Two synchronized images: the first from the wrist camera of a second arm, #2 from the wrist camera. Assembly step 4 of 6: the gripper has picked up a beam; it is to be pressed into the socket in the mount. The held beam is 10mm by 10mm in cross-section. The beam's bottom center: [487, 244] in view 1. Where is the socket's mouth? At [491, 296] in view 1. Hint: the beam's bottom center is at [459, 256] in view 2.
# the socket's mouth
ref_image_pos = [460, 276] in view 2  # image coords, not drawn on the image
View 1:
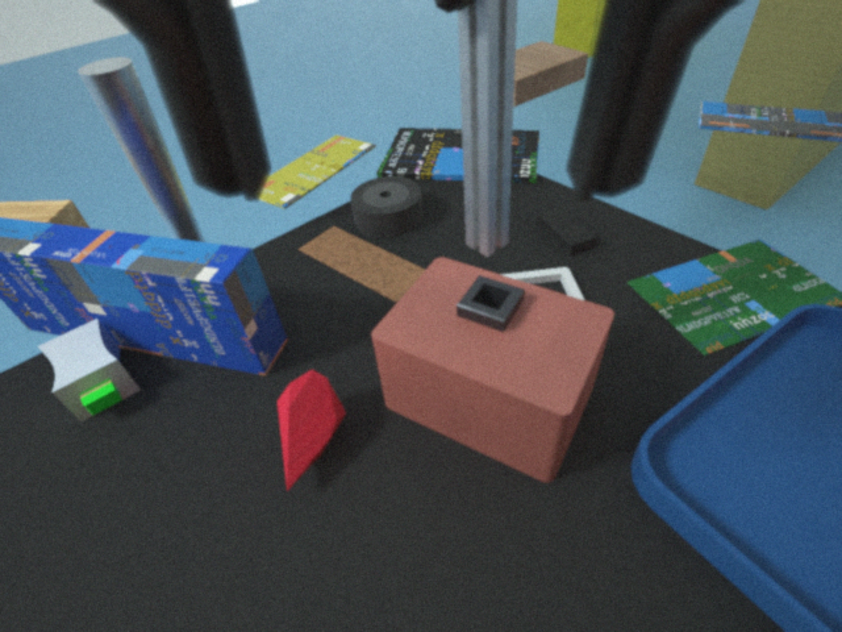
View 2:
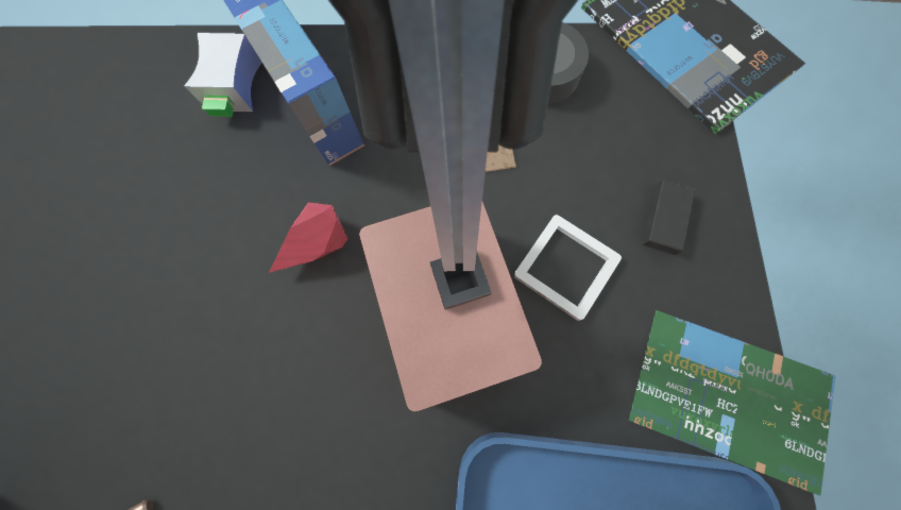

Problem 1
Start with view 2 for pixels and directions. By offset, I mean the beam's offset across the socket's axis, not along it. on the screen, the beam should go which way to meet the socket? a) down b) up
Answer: a
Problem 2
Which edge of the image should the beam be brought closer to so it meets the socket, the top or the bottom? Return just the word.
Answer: bottom
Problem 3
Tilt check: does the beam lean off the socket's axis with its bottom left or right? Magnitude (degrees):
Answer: Right, 1°
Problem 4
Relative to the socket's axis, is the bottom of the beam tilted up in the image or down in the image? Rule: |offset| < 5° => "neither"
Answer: neither
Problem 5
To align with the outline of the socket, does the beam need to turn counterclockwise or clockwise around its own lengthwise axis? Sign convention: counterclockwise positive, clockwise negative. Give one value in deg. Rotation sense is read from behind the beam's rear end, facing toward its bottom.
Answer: 18
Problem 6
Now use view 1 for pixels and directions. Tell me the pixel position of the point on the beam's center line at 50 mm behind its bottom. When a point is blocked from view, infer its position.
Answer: [487, 92]
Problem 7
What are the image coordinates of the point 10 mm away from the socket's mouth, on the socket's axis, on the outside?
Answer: [492, 275]
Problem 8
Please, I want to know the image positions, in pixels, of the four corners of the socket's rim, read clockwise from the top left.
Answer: [483, 283], [511, 291], [498, 310], [470, 300]
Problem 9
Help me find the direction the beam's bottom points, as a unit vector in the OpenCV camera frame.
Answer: [0.10, 0.71, 0.70]
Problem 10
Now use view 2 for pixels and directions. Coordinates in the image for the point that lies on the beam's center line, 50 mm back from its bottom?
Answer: [456, 193]
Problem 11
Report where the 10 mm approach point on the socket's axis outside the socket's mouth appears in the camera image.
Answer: [460, 271]
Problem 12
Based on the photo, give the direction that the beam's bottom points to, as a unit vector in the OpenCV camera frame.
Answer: [0.02, 0.29, 0.96]
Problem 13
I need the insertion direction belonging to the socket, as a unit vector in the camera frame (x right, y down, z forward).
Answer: [0.01, 0.27, 0.96]
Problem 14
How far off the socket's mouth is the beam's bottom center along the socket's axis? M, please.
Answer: 0.023 m
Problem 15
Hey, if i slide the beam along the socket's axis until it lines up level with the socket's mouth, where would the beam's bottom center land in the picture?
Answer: [458, 271]
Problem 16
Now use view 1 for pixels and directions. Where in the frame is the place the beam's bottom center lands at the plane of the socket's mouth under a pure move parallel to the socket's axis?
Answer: [485, 294]
